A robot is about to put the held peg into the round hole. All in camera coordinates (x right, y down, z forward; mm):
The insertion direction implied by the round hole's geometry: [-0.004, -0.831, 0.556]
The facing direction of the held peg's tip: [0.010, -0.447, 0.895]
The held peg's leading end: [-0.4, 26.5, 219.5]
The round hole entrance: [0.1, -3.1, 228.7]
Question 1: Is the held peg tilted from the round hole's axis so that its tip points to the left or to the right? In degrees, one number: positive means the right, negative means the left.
0.7
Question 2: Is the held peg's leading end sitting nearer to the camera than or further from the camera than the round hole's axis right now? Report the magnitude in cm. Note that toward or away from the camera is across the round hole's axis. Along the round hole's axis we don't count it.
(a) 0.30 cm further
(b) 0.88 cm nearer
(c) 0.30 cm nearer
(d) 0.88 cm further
d
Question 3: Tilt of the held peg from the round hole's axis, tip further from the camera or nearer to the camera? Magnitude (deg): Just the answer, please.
further, 29.7 degrees
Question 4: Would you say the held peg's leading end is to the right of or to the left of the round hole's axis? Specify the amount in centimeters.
left, 0.07 cm
